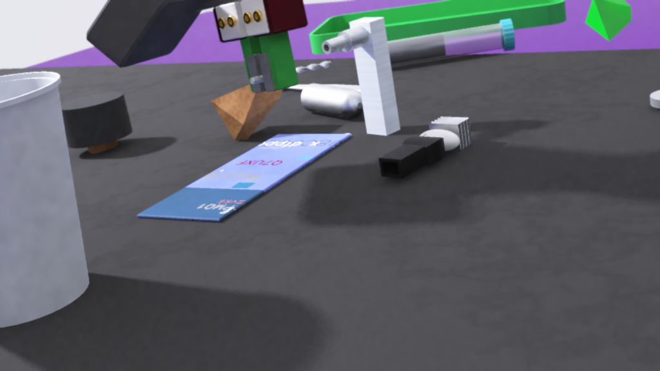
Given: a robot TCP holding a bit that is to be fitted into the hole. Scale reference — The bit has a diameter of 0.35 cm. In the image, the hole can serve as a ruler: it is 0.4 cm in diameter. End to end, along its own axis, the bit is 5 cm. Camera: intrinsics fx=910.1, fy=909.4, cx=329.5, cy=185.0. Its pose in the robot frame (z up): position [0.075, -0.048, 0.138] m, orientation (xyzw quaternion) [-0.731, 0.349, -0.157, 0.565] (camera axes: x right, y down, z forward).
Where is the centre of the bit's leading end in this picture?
(329, 63)

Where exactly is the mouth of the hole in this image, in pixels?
(326, 47)

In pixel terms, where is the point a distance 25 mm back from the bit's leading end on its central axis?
(292, 72)

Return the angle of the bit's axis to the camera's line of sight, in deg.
50

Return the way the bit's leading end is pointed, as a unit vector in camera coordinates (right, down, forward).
[0.75, -0.25, 0.61]

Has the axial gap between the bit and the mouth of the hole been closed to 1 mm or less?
No

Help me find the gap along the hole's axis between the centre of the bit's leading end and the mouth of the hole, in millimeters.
4.9

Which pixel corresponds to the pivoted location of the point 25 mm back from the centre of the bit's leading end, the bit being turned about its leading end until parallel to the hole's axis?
(294, 76)

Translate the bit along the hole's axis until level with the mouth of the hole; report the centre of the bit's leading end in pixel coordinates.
(336, 61)

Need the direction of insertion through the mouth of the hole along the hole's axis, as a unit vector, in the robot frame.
[1.00, 0.00, 0.00]

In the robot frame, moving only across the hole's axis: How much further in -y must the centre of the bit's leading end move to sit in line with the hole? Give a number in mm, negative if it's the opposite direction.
-5.7

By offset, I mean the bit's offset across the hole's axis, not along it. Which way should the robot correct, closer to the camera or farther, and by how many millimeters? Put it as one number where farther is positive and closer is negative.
+3.8 mm

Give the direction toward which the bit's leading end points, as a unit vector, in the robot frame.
[1.00, -0.05, -0.08]

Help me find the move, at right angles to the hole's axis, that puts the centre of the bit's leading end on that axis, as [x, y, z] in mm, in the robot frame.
[0.0, 5.7, 7.2]

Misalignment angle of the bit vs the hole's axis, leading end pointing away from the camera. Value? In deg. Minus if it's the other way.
-1

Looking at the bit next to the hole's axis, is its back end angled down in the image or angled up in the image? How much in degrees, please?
5° up

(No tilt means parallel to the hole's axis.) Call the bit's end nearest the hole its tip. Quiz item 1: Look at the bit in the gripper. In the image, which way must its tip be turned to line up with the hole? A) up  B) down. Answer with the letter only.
A
